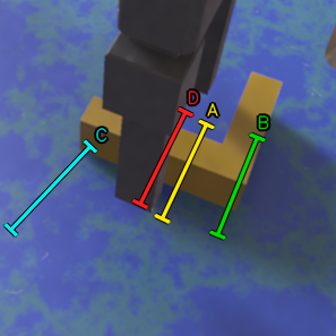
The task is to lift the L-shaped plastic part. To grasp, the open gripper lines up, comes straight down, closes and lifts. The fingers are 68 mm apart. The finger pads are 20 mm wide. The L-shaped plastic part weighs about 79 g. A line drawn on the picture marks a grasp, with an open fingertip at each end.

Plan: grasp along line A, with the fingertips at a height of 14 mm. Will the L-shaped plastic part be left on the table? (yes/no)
no
